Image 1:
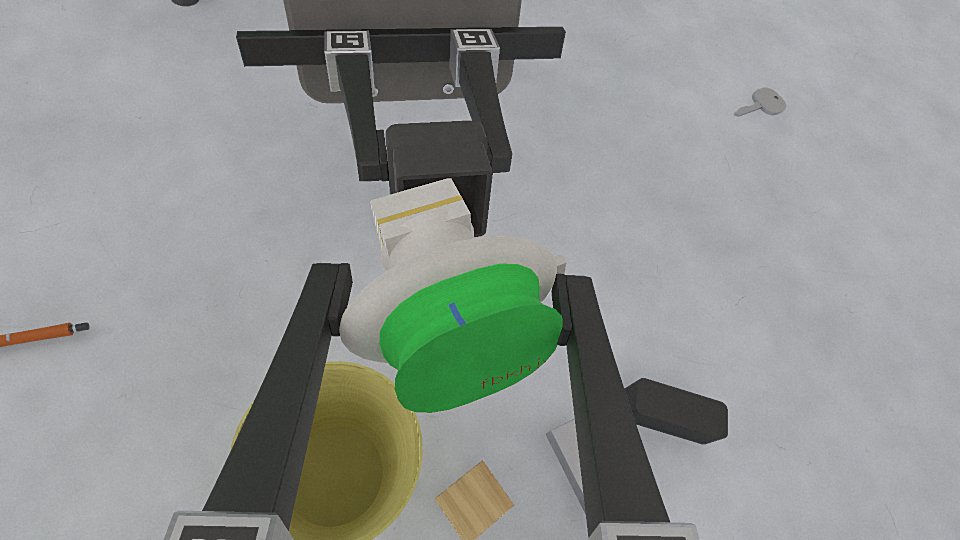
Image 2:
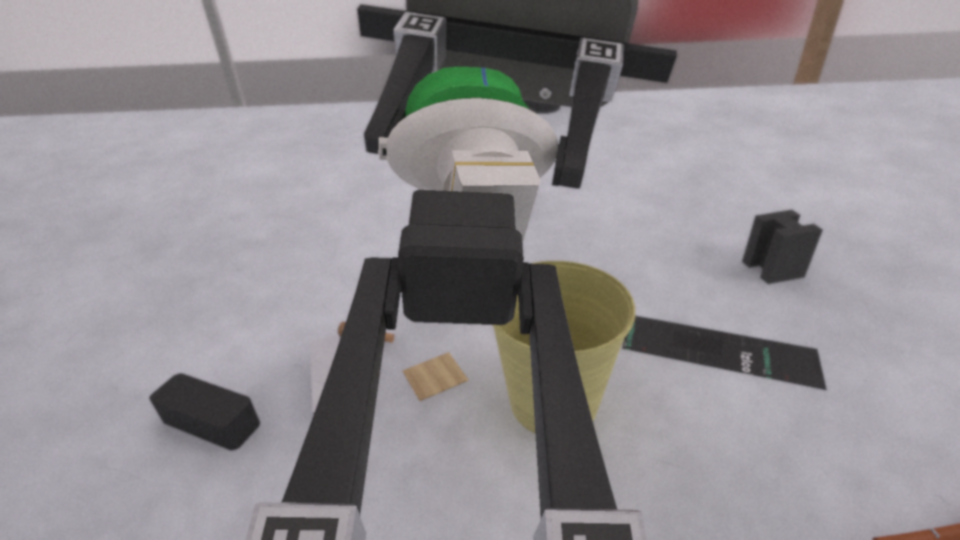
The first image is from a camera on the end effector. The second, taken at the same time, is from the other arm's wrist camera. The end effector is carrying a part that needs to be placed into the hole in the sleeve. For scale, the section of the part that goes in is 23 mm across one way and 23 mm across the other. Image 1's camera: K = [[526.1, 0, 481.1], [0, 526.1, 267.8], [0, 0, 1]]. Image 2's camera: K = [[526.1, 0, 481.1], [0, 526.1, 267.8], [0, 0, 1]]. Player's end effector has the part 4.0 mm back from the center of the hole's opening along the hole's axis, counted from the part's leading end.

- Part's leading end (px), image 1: (414, 216)
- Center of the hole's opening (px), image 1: (444, 208)
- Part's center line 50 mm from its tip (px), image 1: (480, 360)
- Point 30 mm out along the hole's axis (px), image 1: (461, 286)
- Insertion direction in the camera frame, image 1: [-0.19, -0.75, 0.64]
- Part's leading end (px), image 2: (495, 215)
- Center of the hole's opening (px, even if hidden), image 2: (462, 227)
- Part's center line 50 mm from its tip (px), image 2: (464, 121)
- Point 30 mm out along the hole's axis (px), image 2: (464, 162)
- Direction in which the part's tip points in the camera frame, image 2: [0.20, 0.73, -0.66]
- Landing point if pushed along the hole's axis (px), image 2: (495, 225)
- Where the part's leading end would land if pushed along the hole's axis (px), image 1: (413, 207)
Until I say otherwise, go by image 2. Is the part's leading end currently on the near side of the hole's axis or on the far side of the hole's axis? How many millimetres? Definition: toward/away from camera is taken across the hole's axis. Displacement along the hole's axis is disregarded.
Near side, 1.1 mm
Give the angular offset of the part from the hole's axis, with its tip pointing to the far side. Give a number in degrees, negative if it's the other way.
-1
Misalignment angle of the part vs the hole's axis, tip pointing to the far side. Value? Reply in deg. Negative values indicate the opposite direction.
-1
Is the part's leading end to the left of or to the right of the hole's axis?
Right
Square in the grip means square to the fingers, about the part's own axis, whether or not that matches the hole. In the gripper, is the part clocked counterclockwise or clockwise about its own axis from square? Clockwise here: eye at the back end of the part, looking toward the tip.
Counterclockwise
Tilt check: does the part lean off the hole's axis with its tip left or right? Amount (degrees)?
Right, 12 deg
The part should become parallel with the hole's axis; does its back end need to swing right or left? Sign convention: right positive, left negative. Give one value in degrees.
12
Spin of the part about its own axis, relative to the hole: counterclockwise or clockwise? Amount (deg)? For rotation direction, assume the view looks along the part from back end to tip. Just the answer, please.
Counterclockwise, 6 deg
